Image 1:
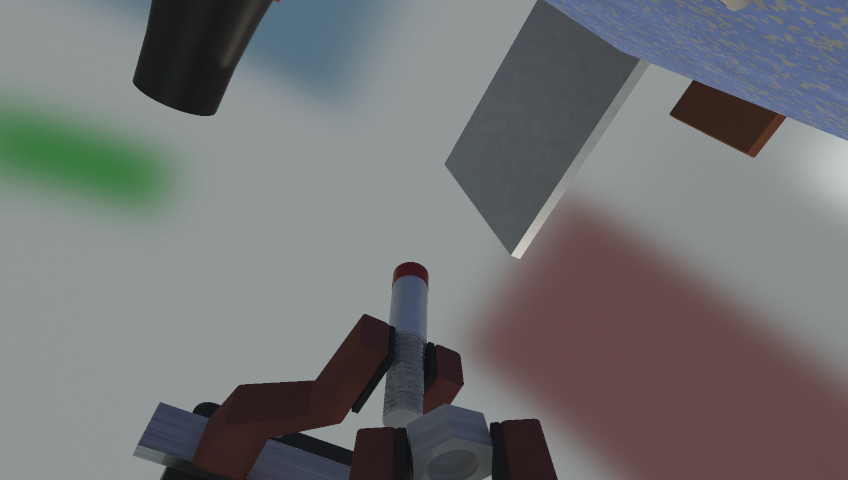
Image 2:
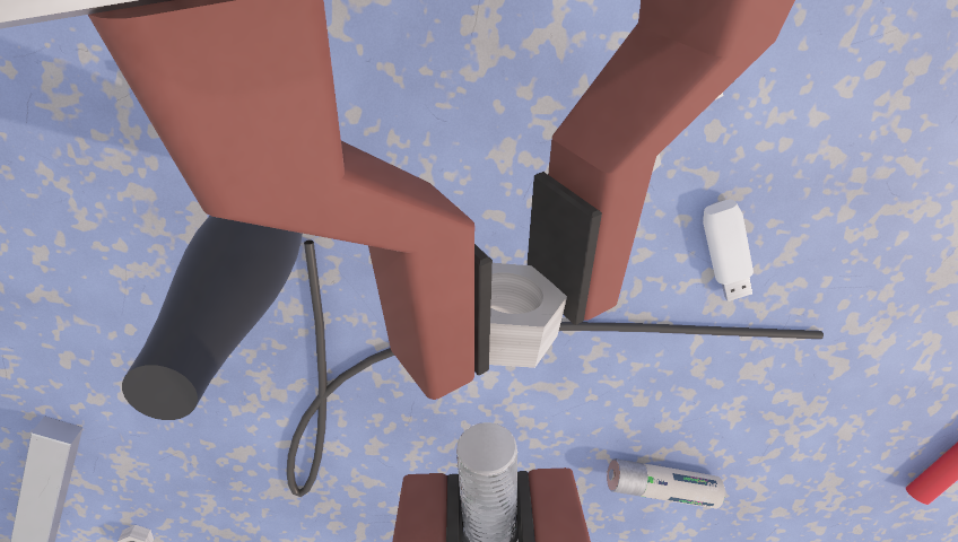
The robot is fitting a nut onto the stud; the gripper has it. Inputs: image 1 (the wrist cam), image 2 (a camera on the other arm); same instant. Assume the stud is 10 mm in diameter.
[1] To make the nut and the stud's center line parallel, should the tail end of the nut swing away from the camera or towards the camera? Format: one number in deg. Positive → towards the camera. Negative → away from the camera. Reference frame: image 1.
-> -0.6

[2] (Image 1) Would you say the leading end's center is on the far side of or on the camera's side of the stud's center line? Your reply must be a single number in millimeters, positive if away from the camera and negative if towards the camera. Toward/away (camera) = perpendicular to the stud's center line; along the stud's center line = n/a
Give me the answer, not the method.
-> -10.9

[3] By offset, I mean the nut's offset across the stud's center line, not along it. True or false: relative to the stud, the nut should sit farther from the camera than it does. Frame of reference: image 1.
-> True

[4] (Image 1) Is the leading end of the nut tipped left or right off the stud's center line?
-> Left
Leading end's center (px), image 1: (445, 431)
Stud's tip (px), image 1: (402, 421)
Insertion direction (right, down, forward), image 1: [0.02, -0.55, 0.84]
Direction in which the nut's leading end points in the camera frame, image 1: [-0.16, -0.54, 0.83]
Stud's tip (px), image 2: (486, 446)
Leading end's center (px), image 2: (502, 333)
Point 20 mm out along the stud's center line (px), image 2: (483, 362)
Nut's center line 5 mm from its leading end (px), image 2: (506, 309)
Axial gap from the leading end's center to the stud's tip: 11.0 mm
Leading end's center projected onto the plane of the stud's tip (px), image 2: (502, 376)
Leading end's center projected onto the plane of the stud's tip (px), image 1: (444, 391)
